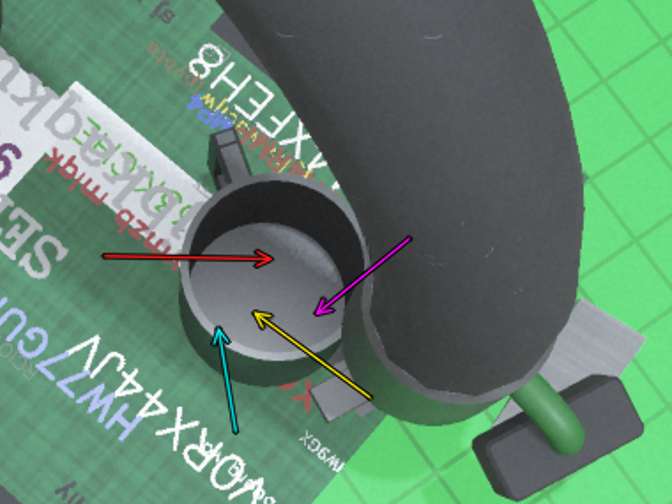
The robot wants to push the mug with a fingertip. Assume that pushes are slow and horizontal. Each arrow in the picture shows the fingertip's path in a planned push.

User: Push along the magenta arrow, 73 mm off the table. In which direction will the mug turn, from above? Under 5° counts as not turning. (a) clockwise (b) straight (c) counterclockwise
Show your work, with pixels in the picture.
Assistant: The push goes from [409, 238] to [316, 313].
In the picture, it goes mostly left.
The center of mass is at [265, 275]. Projected to the push's height, it's at [270, 258].
The push's line passes below the center of mass.
Pushing left, below the center of mass, turns it clockwise.
Answer: a
